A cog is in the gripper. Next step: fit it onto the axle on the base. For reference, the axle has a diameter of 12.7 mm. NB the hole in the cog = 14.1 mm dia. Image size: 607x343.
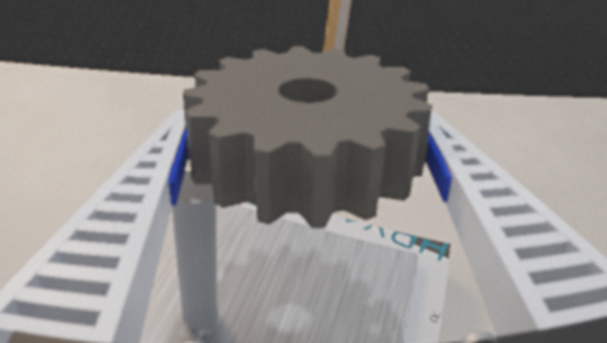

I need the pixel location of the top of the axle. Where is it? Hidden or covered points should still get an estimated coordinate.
[193, 186]
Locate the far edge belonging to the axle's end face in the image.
[196, 170]
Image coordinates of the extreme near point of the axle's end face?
[190, 203]
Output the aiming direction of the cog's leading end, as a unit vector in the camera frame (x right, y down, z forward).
[0.00, 0.95, 0.33]
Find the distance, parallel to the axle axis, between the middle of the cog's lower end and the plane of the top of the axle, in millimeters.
15.2 mm
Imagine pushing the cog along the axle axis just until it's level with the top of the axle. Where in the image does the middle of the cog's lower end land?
[299, 196]
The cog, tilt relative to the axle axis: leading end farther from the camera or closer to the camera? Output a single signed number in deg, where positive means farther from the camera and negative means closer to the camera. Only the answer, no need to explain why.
-11
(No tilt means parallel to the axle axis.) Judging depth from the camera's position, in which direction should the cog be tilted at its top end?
Toward the camera's position
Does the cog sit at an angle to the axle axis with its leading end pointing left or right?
Right
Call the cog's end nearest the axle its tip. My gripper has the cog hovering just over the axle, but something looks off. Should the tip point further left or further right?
Further left.
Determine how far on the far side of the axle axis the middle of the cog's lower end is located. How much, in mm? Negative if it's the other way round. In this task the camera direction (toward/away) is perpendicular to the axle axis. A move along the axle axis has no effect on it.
-1.6
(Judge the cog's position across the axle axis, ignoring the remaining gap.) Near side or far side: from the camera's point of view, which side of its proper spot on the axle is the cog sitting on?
Near side
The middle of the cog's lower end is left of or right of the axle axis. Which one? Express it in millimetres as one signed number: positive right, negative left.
28.3
